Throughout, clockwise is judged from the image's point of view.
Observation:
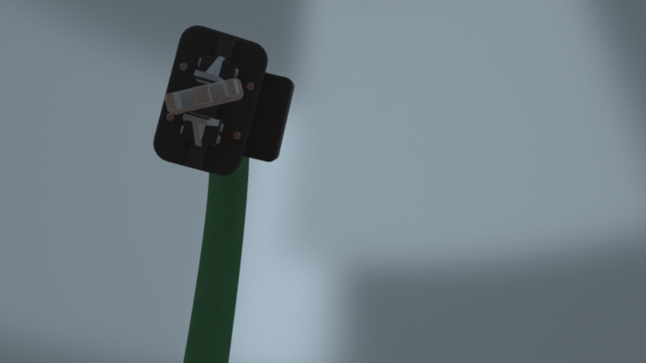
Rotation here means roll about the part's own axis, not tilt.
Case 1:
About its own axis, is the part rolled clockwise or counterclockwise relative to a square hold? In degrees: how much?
Counterclockwise, 30°
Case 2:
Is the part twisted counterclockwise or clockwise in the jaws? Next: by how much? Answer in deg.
Counterclockwise, 30°
